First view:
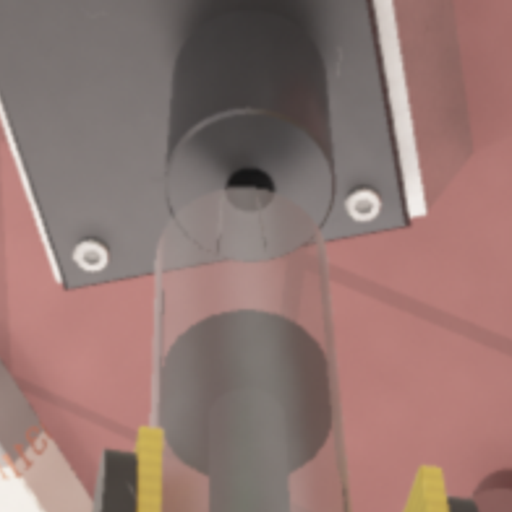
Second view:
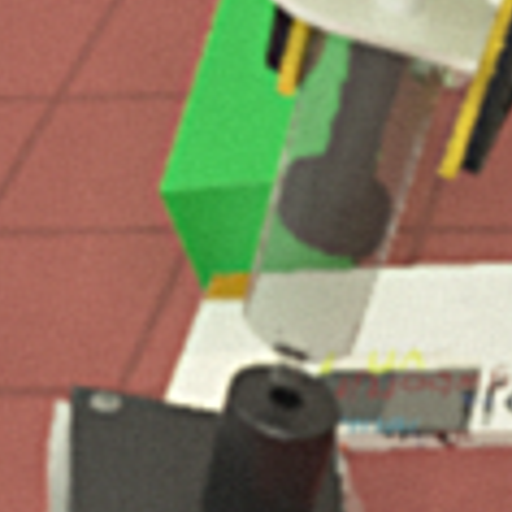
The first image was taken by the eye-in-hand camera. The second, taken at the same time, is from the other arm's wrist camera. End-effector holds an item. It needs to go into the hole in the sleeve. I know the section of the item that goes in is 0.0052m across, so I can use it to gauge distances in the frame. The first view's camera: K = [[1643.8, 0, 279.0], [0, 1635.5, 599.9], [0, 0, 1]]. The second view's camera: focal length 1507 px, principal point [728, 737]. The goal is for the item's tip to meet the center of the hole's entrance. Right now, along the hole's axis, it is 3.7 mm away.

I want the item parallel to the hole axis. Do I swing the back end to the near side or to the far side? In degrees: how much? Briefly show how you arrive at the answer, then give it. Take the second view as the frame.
If it were straight, the item would be seen about 53° from end-on
It's seen about 50° from end-on
Its back end leans 53 - 50 = 3° to the near side, so its tip points to the far side
So: 3° to the far side

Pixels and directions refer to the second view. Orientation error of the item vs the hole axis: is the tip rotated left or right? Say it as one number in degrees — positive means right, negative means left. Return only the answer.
-1

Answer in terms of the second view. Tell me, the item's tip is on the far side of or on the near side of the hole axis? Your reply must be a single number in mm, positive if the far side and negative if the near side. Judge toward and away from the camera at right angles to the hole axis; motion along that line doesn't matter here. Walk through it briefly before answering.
The second view: tip at [284, 377], hole at [286, 398]
The first view: tip at [240, 204], hole at [250, 189]
Let g be the gap along the axis, d the offset away from the second view's camera, and s the offset to the right in the second view
s ≈ -1.1 mm
In the second view it looks 3.1 mm out along the axis: 0.79 g + 0.62 d = 3.1
In the first view it looks 1.6 mm out along the axis: 0.48 g - 0.87 d + 0.01 s = 1.6
Solving: g = 3.8 mm, d = 0.2 mm
So: 0.2

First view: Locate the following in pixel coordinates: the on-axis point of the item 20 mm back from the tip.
[243, 312]

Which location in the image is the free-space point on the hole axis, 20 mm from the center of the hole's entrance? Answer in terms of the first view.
[250, 288]

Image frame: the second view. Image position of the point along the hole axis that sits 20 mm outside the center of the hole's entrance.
[313, 300]

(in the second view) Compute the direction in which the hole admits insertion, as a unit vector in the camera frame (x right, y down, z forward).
[-0.41, 0.61, 0.68]

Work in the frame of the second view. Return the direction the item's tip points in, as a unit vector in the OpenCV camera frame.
[-0.43, 0.58, 0.69]

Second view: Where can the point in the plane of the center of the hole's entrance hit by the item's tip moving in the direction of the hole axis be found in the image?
[279, 394]

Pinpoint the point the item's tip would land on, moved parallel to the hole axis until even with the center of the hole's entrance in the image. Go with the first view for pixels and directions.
[240, 187]
